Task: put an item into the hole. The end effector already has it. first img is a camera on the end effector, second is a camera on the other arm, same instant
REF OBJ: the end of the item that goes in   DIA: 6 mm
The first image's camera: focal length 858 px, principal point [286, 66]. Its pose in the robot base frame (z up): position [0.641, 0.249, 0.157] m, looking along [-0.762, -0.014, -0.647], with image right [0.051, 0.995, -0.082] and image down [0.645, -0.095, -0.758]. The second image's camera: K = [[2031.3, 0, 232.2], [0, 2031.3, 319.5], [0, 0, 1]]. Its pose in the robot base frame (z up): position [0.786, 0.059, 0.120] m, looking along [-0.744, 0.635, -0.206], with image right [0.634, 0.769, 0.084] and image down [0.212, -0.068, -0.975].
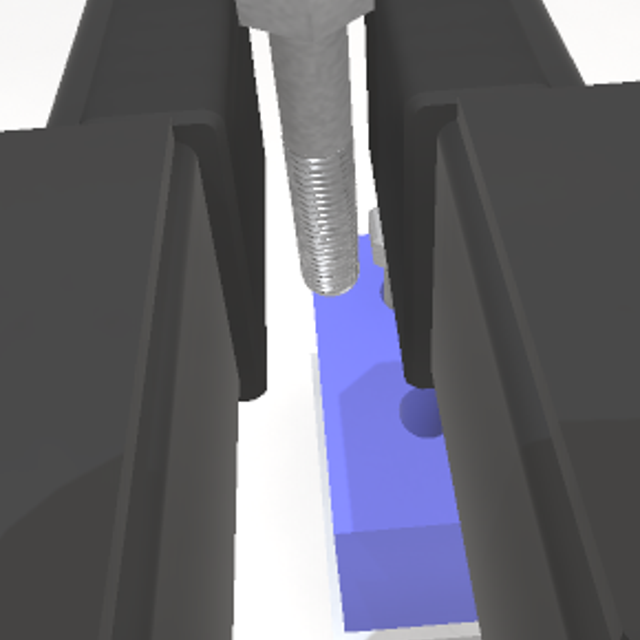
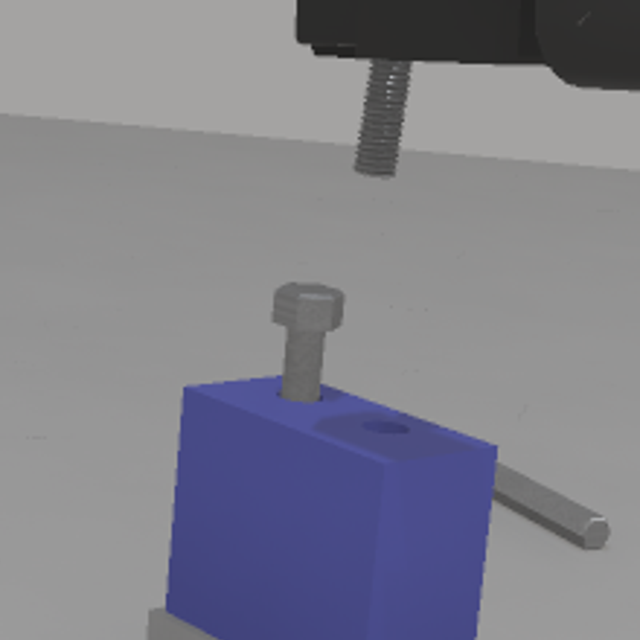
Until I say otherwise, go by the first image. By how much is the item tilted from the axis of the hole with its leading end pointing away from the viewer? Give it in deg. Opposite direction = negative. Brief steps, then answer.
If it were straight, the item would be seen about 36° from end-on
It's seen about 31° from end-on
Its top leans 36 - 31 = 5° toward the viewer, so its leading end points away from the viewer
Answer: +5
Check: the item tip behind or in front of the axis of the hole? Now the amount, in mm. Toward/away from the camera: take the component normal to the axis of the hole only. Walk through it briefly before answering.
The first image: leading end at [330, 271], hole at [425, 412]
The second image: leading end at [374, 173], hole at [385, 427]
Let g be the gap along the axis, d the offset away from the first image's camera, and s the offset to the right in the first image
s ≈ -10.6 mm
In the first image it looks 12.1 mm out along the axis: 0.46 g + 0.88 d + 0.08 s = 12.1
In the second image it looks 34.1 mm out along the axis: 0.97 g + 0.2 d + 0.15 s = 34.1
Solving: g = 37.8 mm, d = -5.1 mm
Answer: in front, 5.1 mm
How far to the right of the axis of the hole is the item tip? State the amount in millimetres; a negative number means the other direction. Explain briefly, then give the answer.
Leading end at [330, 271], hole at [425, 412]
Gap along the axis ≈ 38.0 mm
Pushed straight in, it lands at [344, 449]
Its miss has a component of 81.6 px to the left
Scale that way ≈ 7.69 px/mm
Offset = 81.6 / 7.69 = 10.6 mm
Answer: -10.6
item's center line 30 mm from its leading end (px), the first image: [311, 63]
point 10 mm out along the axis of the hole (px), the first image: [427, 372]
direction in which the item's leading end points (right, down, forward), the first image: [0.09, 0.70, 0.71]
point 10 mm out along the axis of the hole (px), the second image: [392, 360]
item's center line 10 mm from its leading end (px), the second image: [385, 101]
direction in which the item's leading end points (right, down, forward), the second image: [-0.13, 0.95, 0.28]
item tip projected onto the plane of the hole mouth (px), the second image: [347, 442]
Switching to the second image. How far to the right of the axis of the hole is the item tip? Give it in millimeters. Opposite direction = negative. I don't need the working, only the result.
-5.2
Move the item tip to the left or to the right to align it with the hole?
right
